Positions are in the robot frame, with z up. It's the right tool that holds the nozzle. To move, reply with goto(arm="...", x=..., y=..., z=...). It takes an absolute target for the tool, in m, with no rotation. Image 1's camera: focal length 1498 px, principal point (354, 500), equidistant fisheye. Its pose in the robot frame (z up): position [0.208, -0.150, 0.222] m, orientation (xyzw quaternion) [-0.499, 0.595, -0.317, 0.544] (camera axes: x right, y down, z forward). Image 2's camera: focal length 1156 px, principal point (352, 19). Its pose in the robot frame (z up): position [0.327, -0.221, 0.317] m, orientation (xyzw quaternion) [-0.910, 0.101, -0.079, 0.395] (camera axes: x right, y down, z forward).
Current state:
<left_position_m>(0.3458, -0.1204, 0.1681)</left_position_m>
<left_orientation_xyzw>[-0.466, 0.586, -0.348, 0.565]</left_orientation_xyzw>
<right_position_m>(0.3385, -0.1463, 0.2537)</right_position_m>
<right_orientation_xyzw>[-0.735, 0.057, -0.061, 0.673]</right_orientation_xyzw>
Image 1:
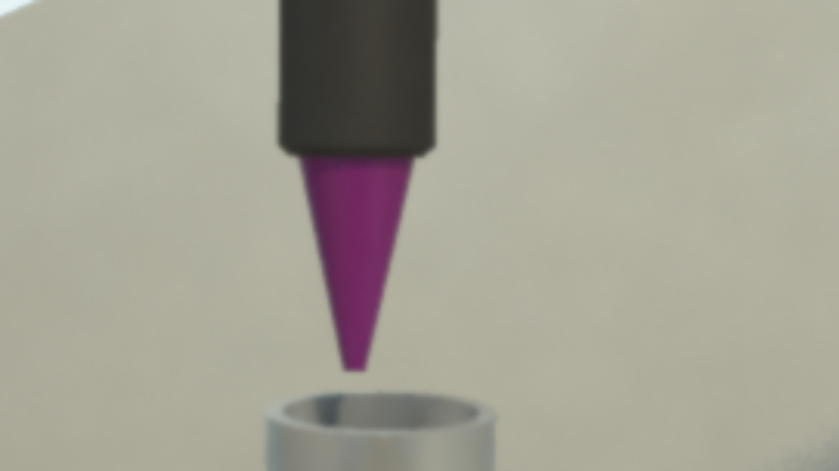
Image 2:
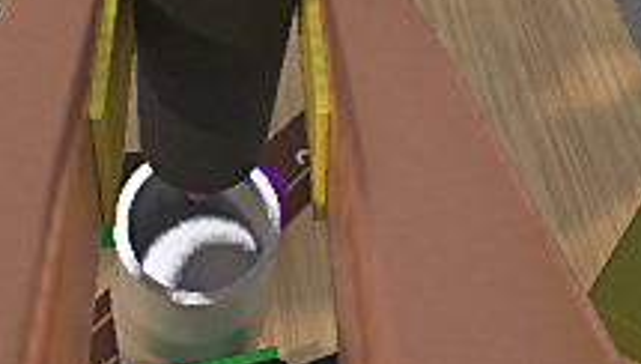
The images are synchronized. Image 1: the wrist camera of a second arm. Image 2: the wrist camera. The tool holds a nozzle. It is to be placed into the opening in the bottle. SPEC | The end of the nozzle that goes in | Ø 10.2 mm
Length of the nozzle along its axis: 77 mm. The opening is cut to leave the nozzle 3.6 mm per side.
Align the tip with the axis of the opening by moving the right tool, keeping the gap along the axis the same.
goto(arm="right", x=0.3382, y=-0.1485, z=0.2529)
